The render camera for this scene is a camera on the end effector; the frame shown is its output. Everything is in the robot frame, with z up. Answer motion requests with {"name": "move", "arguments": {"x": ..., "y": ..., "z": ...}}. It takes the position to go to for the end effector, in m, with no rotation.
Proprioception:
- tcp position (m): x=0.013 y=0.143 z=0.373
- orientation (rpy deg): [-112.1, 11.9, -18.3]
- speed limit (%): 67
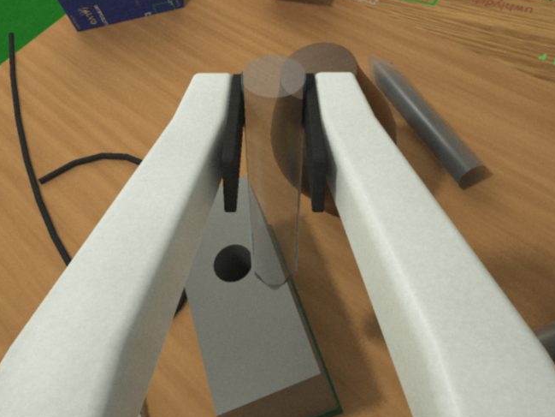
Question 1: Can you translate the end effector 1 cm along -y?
{"name": "move", "arguments": {"x": 0.013, "y": 0.133, "z": 0.373}}
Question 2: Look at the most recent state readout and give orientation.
[-112.1, 11.9, -18.3]
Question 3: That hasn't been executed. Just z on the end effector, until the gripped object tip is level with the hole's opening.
{"name": "move", "arguments": {"x": 0.013, "y": 0.143, "z": 0.356}}
